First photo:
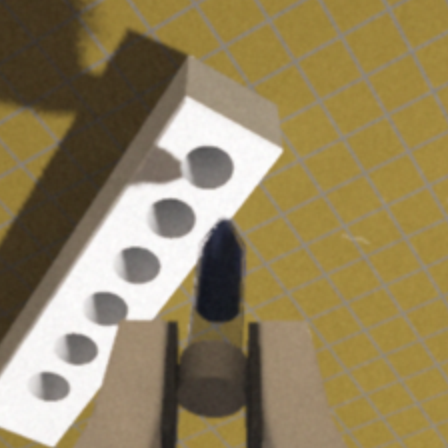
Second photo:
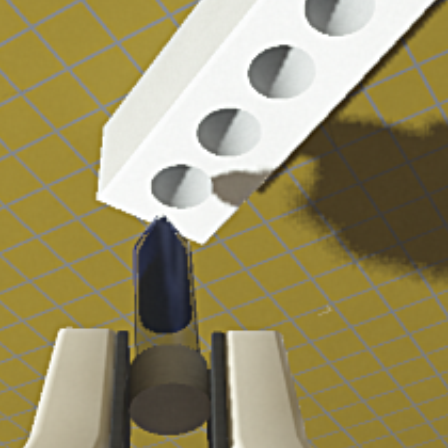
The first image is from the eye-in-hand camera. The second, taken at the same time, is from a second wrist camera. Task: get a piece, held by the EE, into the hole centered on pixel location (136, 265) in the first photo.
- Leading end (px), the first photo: [224, 219]
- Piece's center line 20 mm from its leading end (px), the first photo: [218, 296]
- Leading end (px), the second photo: [160, 219]
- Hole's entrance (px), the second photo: [282, 72]
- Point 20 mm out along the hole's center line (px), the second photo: [292, 156]
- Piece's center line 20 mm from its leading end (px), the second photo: [165, 302]
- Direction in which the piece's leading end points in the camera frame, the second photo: [-0.05, -0.57, 0.82]
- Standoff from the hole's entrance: 12.3 mm
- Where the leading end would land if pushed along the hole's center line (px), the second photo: [161, 169]
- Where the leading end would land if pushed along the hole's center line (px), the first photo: [224, 185]
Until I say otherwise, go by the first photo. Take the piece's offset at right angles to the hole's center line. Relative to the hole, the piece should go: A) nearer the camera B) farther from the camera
B
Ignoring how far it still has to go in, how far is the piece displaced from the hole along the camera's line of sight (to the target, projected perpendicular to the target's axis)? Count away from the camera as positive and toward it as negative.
-23.4 mm
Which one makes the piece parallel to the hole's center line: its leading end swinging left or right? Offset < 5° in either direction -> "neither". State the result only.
neither
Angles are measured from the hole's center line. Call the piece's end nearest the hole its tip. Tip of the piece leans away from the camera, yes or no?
No
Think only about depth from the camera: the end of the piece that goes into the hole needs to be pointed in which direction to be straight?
Away from the camera
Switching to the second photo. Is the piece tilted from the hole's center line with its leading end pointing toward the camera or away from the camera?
Away
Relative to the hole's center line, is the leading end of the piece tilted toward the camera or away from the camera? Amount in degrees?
8° away
